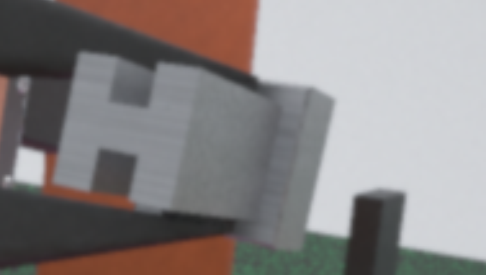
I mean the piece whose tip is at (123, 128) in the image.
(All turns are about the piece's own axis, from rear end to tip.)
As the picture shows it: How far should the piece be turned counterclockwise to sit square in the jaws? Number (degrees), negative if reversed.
+3.3
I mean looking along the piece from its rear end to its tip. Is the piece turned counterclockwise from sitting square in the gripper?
Yes
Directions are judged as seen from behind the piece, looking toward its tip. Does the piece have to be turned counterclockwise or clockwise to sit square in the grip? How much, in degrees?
3.3° clockwise
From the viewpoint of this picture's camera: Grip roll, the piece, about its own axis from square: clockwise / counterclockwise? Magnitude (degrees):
3.3° clockwise
